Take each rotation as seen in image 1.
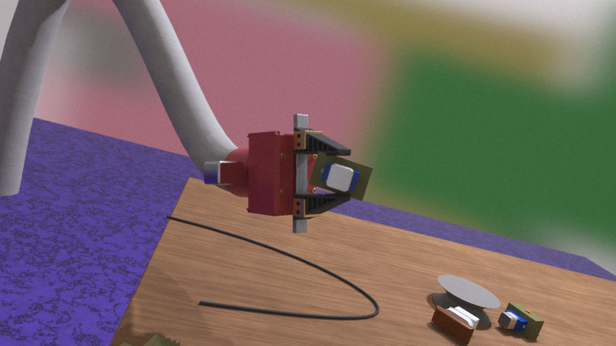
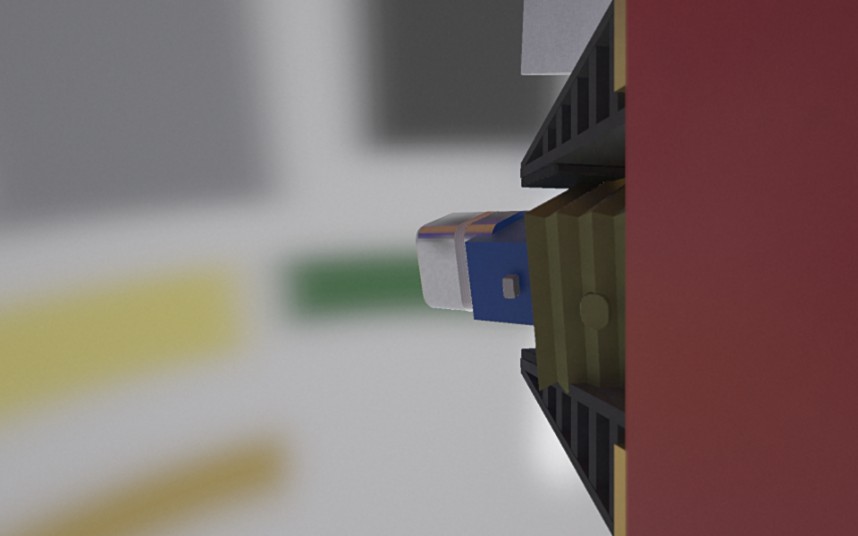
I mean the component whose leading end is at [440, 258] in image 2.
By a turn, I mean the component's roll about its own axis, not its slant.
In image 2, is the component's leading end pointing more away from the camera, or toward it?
away

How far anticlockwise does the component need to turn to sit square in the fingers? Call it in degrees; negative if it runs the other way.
17.1

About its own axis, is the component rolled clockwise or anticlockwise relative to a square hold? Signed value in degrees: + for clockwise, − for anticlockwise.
17.1
